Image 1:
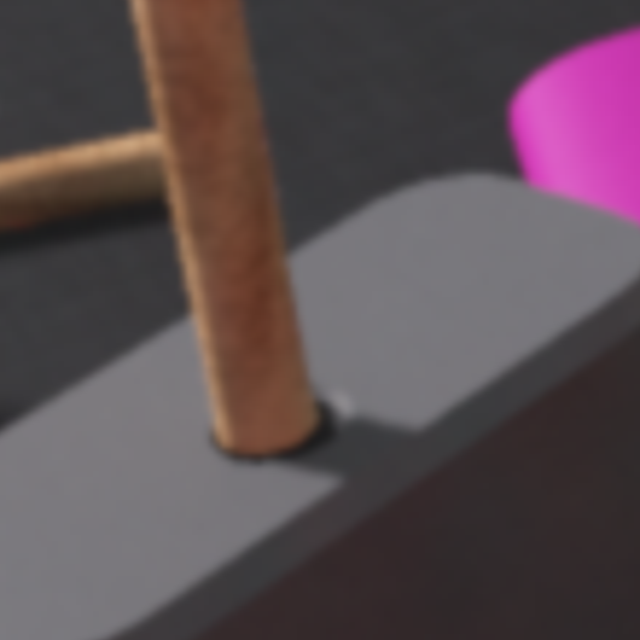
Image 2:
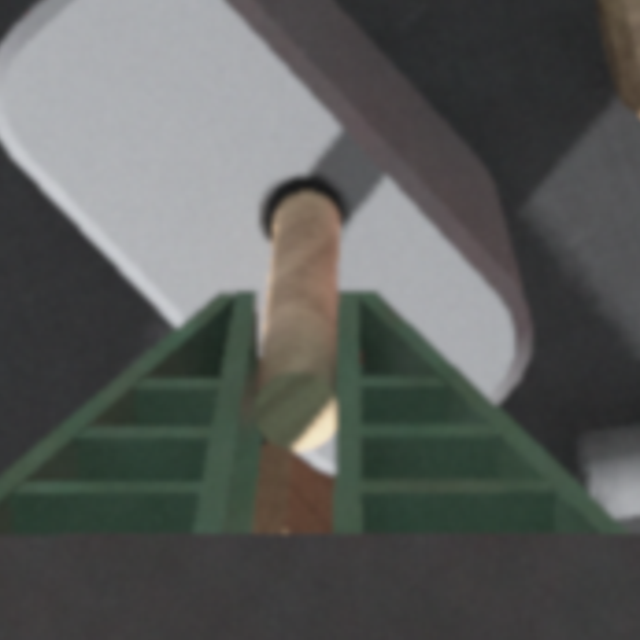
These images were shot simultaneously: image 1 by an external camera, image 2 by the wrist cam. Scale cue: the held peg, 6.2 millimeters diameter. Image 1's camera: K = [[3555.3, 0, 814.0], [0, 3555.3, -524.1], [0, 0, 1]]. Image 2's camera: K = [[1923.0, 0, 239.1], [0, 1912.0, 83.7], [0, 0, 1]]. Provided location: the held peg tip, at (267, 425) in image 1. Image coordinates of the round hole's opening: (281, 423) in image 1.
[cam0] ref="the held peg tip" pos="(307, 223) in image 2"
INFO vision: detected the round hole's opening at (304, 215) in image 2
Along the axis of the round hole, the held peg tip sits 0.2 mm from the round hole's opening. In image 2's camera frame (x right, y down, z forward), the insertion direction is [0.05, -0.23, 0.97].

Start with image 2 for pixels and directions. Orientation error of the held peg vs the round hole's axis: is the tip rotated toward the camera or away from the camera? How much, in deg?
0°

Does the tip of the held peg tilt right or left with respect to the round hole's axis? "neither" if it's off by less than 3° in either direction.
neither

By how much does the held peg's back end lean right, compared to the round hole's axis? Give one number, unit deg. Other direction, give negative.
0

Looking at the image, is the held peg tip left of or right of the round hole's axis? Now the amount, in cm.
Right, 0.03 cm

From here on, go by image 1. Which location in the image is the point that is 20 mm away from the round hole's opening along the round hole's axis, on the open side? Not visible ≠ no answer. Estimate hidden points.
(226, 140)

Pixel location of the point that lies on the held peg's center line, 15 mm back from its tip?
(227, 215)

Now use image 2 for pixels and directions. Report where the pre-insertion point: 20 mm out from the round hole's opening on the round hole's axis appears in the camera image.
(299, 283)

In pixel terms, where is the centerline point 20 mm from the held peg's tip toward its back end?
(303, 292)

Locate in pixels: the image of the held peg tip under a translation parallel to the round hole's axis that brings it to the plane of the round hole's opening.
(307, 223)

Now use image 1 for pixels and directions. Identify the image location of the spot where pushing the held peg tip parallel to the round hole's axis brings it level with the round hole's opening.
(268, 428)

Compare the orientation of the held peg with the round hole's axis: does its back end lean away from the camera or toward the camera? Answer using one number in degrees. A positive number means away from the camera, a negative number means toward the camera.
0

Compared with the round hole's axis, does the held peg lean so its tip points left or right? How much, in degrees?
0°
